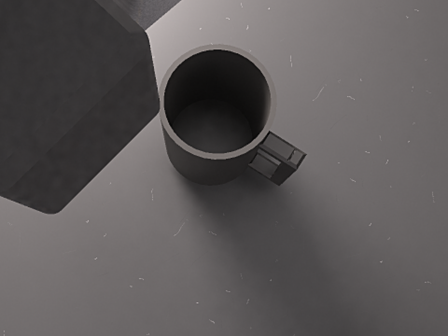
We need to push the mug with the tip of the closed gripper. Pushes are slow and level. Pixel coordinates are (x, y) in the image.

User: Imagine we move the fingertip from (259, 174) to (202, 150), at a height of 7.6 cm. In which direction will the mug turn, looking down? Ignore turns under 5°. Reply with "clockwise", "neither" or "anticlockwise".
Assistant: clockwise
